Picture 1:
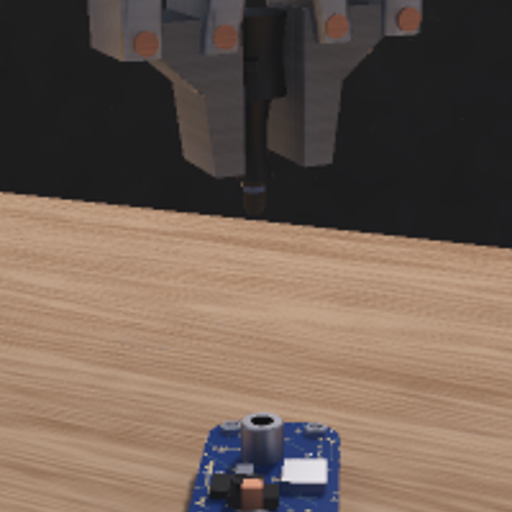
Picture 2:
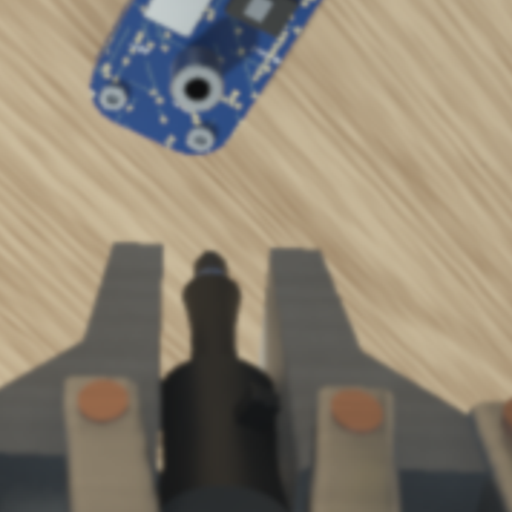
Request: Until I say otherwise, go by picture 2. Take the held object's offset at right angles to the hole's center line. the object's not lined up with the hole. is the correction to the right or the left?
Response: to the left
